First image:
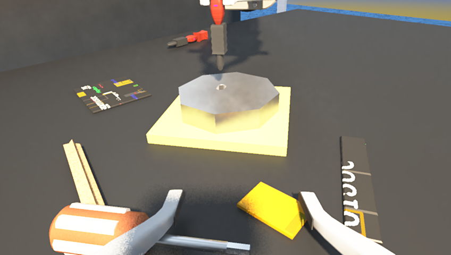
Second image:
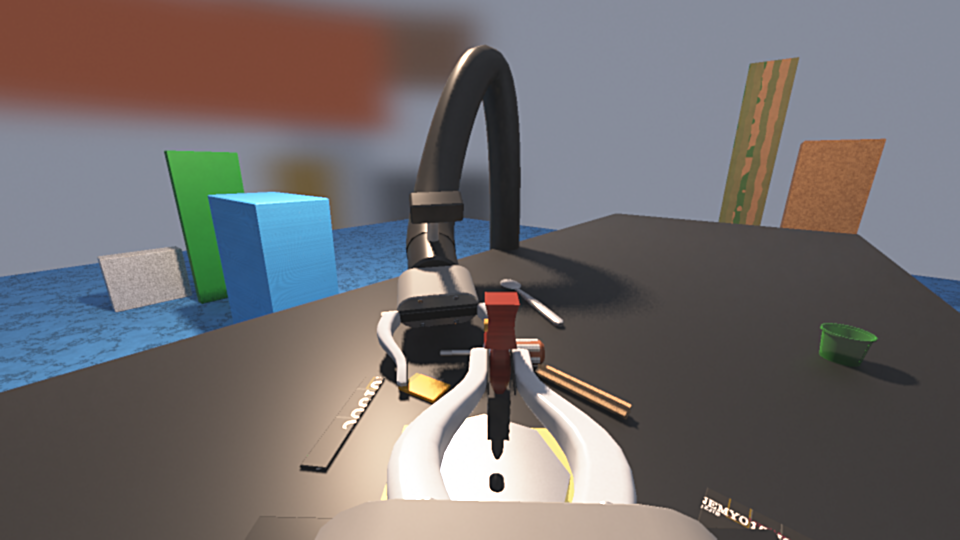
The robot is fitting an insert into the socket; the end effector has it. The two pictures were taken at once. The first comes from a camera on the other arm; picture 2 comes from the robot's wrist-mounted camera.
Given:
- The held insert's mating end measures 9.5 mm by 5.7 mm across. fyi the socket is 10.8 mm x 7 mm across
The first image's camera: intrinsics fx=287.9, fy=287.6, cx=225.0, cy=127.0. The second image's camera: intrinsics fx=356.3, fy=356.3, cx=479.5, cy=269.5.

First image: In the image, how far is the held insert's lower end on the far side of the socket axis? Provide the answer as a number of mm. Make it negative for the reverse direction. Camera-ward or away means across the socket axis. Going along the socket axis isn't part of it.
+0.1
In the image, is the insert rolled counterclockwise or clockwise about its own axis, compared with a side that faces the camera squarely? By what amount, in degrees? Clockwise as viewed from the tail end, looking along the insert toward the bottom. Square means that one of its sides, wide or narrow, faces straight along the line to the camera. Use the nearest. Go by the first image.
Hard to tell from this view: somewhere between 35° clockwise and 6° counterclockwise. I'd look again from closer, or from another side.
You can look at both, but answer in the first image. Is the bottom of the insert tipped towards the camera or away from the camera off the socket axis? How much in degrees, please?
0°
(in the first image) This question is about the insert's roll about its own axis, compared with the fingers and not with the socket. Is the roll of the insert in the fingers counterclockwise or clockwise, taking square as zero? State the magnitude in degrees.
0°
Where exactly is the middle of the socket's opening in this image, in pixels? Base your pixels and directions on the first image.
(221, 87)
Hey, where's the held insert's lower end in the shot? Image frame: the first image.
(220, 69)
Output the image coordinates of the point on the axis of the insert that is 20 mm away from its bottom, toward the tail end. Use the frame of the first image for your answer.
(219, 44)
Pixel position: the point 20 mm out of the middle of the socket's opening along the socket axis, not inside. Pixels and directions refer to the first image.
(220, 64)
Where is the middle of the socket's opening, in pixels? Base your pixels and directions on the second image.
(496, 482)
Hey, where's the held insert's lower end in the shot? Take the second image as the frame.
(497, 456)
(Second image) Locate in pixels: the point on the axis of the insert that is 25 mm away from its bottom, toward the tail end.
(498, 410)
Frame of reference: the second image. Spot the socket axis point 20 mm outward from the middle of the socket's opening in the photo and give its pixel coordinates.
(497, 448)
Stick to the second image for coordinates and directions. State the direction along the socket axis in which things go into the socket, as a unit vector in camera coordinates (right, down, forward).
[-0.01, 0.96, 0.28]
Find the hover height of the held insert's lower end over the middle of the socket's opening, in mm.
15.5
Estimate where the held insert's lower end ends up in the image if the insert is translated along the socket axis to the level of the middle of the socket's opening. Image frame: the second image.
(496, 482)
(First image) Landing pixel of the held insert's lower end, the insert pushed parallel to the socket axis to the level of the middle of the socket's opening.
(221, 87)
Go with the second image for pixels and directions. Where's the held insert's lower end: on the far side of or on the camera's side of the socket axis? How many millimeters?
0.2 mm to the camera's side
